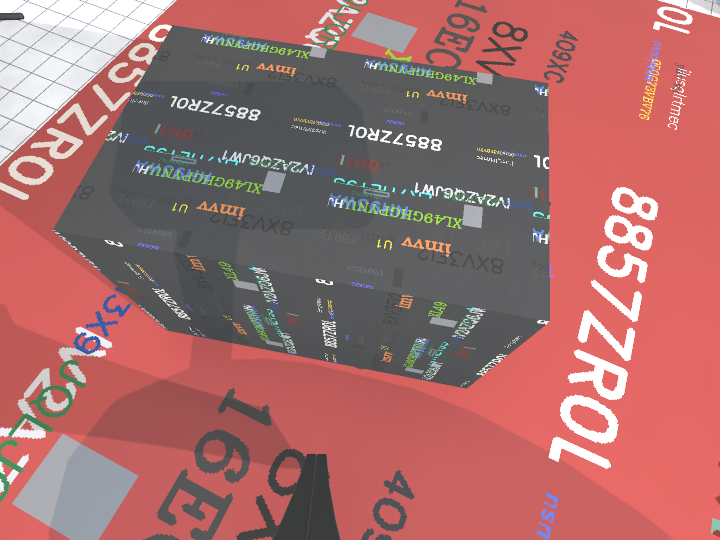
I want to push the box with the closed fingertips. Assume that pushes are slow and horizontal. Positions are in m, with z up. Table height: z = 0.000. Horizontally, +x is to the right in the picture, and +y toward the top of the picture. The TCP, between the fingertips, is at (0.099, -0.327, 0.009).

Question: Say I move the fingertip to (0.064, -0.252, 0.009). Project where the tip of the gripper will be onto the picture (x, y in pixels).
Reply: (243, 274)

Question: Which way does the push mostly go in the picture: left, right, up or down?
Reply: up

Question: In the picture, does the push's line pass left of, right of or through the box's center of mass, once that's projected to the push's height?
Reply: Left of it

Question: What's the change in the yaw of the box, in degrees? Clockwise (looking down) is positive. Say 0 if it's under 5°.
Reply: 24
